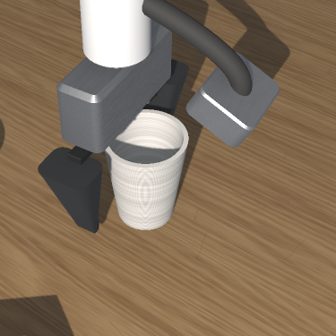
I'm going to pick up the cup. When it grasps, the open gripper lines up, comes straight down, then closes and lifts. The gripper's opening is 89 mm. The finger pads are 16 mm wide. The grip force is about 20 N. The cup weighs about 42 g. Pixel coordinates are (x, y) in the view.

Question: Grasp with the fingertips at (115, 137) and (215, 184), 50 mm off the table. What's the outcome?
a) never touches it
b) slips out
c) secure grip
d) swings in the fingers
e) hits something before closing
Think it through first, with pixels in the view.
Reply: Way in: clear.
The fingers overlap it by 27 mm from their tips.
Width at the pads: 59 mm
Once gripped, the pads press on it about 10° from head-on.
Weight: about 42 g
Center of mass: (145, 176), 12 mm horizontally from the middle of where it's gripped
The pads can hold that.
Answer: c
